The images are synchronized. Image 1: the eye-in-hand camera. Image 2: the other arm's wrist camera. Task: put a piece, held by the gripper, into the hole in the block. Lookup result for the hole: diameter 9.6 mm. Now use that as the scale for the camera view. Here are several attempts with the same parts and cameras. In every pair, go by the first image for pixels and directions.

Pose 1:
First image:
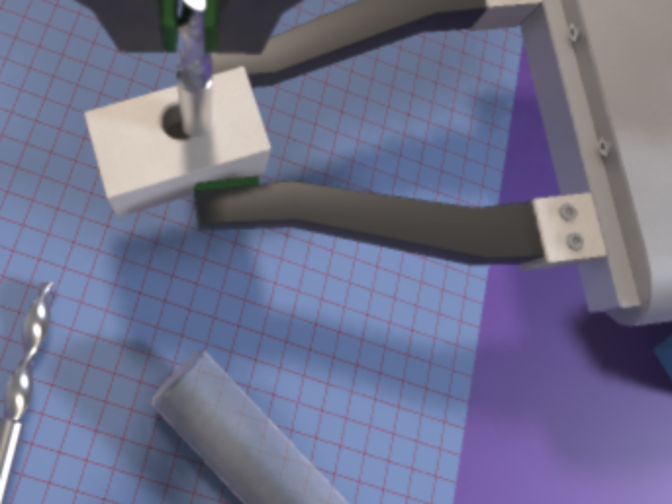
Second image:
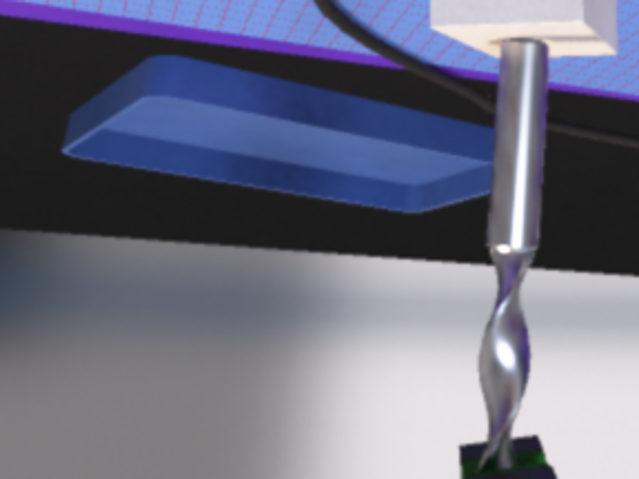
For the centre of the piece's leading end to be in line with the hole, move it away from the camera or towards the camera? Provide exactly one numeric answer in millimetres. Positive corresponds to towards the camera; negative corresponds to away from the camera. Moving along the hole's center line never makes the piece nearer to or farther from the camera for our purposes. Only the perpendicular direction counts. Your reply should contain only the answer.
-1.0

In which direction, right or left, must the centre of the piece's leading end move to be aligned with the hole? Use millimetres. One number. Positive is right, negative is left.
-4.3
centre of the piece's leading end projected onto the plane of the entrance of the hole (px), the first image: (196, 123)

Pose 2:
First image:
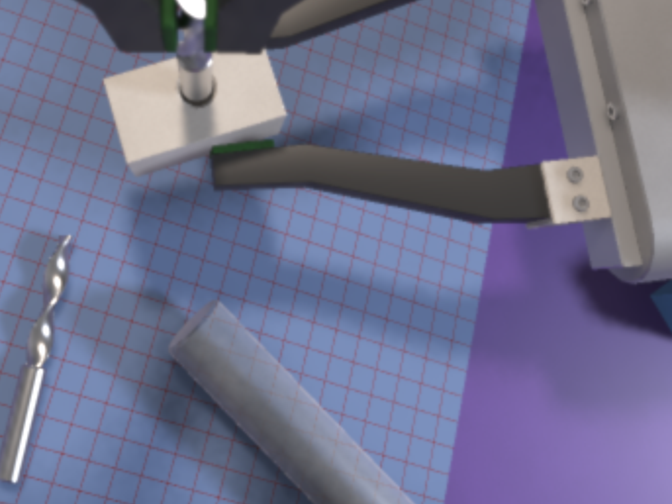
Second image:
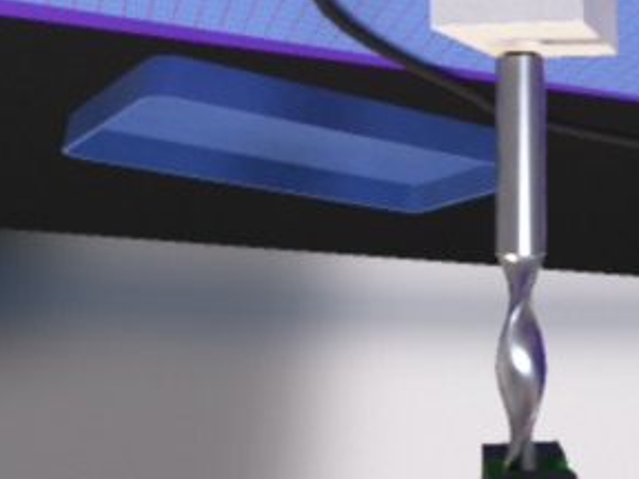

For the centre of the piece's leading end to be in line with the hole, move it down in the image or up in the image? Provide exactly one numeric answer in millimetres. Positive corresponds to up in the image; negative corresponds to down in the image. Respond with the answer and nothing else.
0.0

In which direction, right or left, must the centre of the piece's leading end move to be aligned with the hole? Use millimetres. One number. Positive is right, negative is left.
0.0
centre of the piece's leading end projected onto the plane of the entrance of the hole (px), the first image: (196, 87)

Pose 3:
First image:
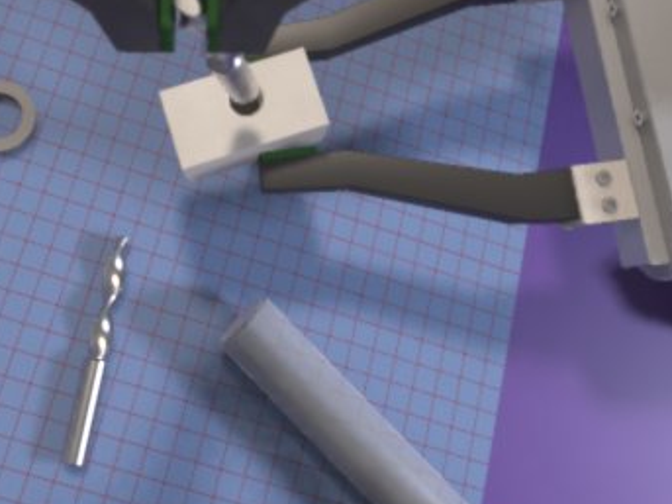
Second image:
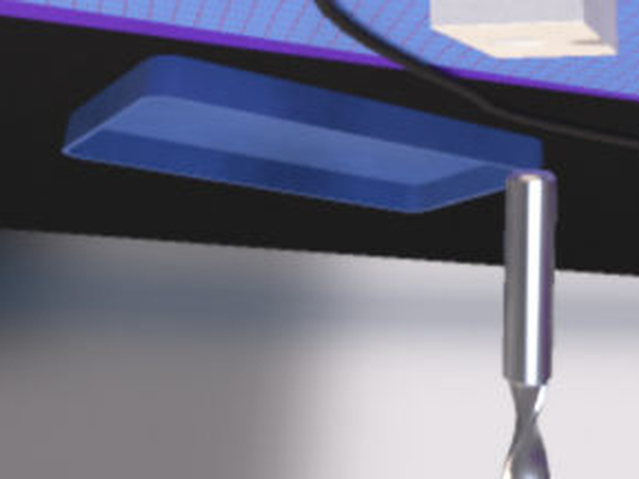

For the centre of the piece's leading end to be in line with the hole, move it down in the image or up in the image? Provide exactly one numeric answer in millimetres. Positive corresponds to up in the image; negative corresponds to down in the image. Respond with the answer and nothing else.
1.8

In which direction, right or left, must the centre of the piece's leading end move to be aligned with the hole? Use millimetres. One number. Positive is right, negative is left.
0.1
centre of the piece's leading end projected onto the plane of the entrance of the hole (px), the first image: (244, 105)

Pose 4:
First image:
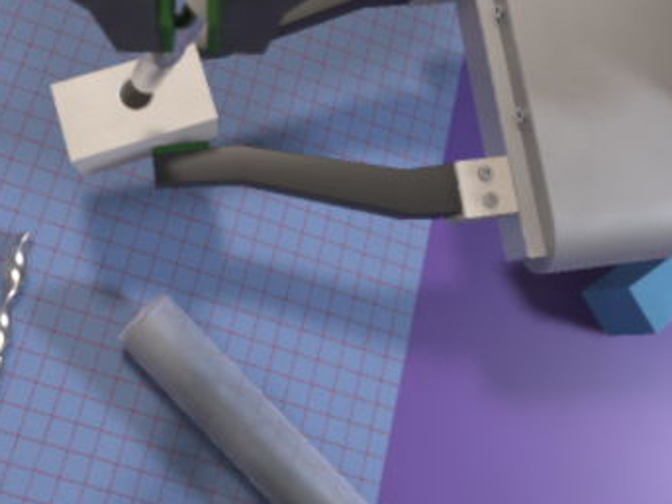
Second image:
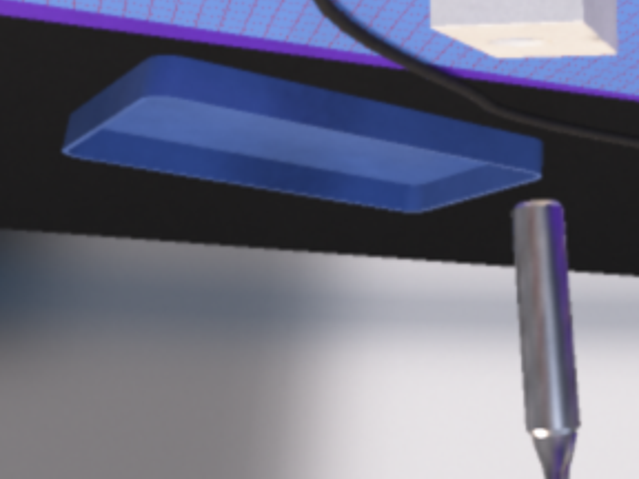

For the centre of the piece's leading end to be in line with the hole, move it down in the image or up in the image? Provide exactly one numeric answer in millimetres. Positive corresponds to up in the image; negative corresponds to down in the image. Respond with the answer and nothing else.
2.1

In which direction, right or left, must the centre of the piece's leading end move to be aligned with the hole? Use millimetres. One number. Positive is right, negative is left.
-5.0
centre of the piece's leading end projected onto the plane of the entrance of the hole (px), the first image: (152, 100)

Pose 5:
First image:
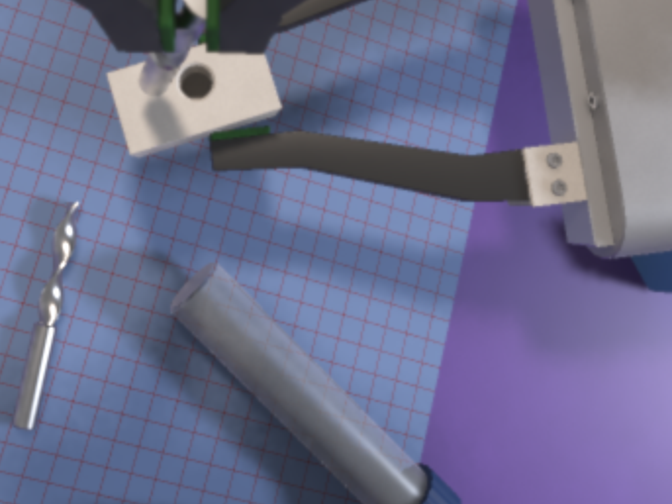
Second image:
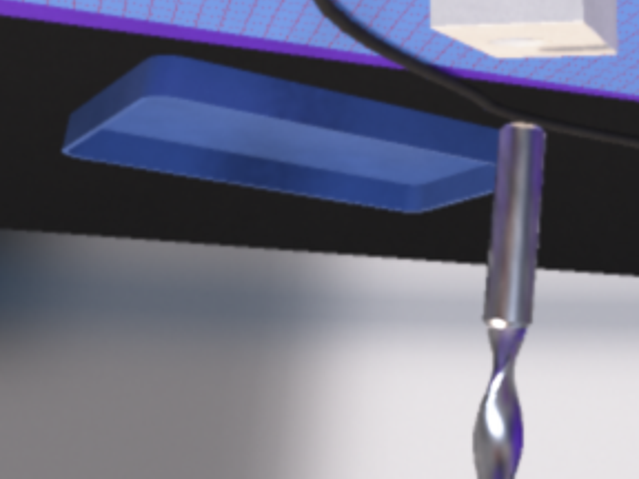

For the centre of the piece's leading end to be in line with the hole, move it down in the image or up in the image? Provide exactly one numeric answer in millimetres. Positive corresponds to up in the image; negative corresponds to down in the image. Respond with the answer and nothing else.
1.4

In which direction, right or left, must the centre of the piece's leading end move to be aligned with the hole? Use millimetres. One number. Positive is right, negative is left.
10.8
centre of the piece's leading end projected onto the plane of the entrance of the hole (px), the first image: (156, 86)
